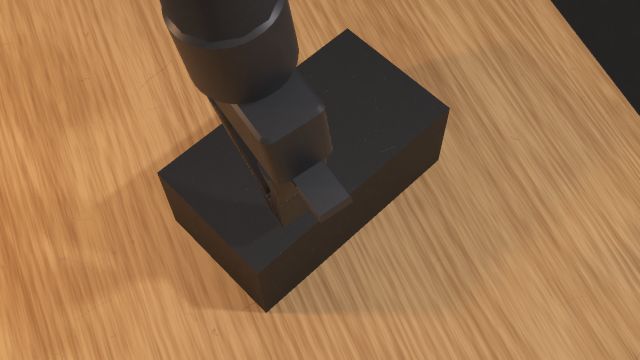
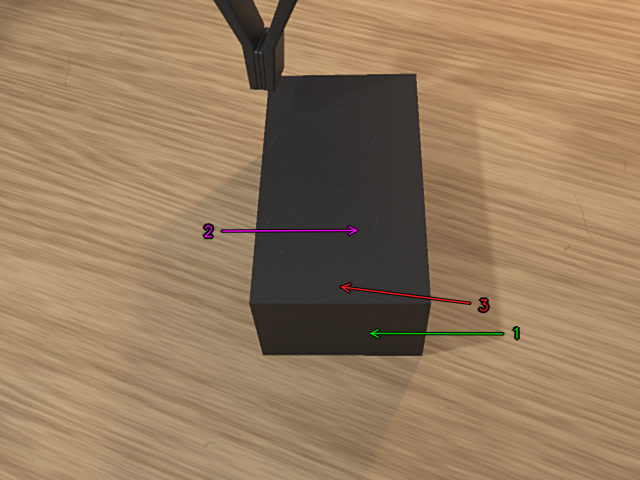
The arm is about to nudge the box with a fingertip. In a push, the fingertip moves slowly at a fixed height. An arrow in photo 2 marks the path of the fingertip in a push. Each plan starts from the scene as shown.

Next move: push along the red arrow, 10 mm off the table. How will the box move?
It slides, and turns clockwise by about 30° (seen from above).

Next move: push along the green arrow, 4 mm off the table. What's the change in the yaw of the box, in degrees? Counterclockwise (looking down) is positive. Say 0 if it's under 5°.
-25
